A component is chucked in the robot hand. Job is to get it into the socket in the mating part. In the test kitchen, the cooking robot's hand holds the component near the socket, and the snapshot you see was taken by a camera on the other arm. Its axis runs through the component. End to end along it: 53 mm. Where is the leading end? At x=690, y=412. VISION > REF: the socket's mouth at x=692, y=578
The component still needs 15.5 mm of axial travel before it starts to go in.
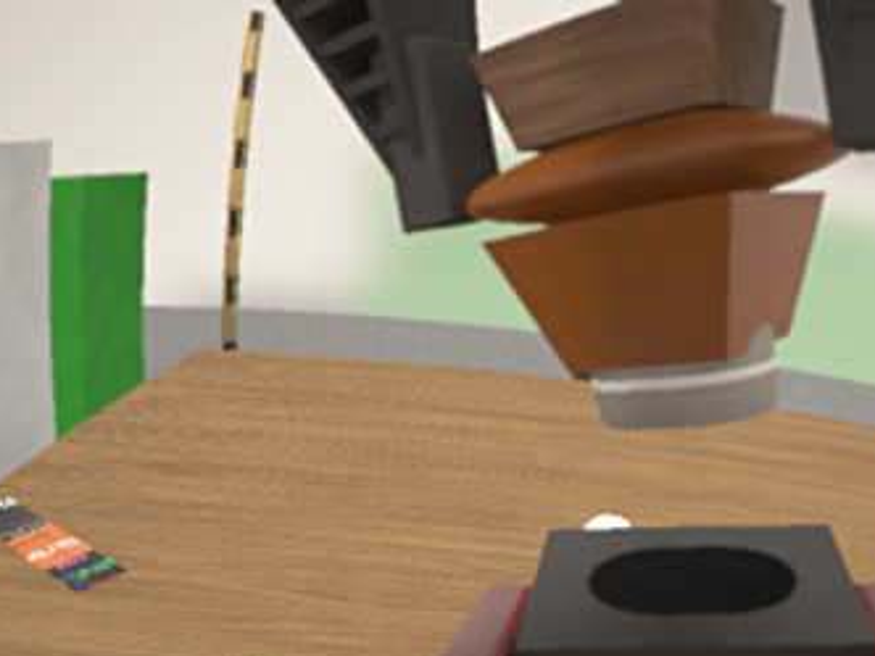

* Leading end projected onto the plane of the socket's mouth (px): x=691, y=518
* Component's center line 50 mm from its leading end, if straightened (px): x=685, y=37

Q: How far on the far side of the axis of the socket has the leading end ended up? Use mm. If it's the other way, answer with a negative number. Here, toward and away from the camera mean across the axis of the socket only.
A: +18.8

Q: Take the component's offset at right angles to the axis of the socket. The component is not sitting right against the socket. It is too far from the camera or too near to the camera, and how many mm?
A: Too far from the camera, by 18.8 mm.

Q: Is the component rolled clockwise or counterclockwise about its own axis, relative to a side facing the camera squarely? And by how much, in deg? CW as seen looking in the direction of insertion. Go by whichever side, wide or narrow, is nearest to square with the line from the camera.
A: Clockwise, 30°

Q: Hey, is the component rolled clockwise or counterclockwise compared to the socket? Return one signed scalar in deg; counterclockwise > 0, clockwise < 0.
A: -30

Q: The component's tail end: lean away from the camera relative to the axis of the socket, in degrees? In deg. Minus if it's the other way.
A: +4

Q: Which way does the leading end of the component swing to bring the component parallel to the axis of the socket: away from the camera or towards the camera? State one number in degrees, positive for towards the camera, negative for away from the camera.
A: -4

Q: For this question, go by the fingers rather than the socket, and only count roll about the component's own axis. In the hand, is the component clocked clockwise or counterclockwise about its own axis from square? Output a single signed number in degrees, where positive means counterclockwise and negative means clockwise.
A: -8

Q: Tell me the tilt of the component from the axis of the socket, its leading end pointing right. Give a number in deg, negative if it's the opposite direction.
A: +8

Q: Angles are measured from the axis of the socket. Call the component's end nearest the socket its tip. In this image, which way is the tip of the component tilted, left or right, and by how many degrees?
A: Right, 8 degrees
